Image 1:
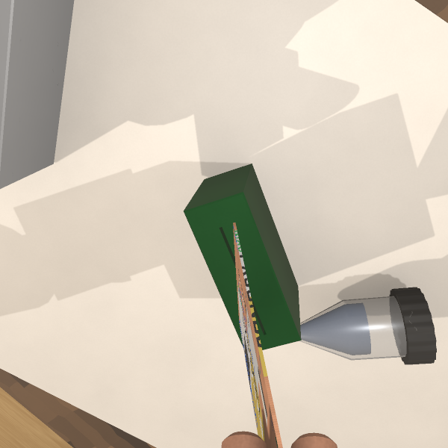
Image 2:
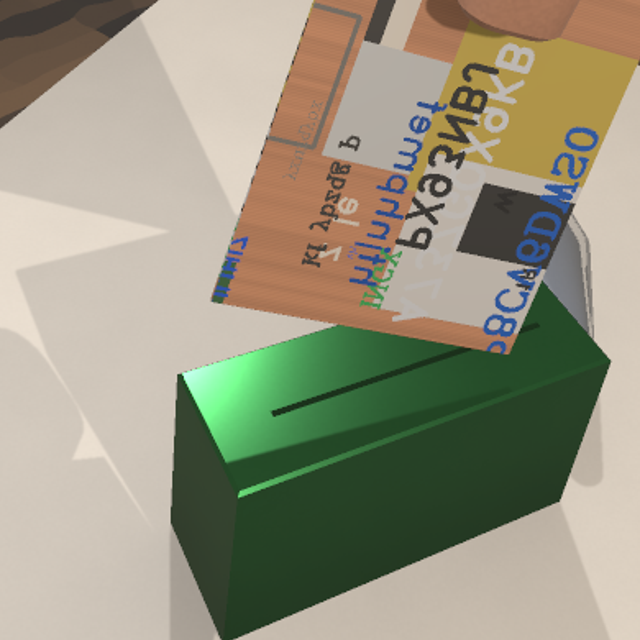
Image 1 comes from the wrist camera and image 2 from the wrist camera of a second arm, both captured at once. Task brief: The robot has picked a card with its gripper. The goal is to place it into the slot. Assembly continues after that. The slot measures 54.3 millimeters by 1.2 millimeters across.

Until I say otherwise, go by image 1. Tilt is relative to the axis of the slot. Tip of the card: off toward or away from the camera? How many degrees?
Toward, 12°
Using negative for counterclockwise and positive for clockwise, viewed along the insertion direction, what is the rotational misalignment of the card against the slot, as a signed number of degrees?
+18°
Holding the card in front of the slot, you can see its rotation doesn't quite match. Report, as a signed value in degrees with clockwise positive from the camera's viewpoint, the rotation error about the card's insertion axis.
+18 degrees
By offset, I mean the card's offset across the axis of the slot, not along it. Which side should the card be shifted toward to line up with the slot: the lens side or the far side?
the far side
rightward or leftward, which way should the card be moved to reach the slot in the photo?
rightward
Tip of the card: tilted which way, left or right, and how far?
17° to the left
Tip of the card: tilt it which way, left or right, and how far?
17° to the right
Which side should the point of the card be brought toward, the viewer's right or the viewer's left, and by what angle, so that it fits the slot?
The viewer's right, 17°
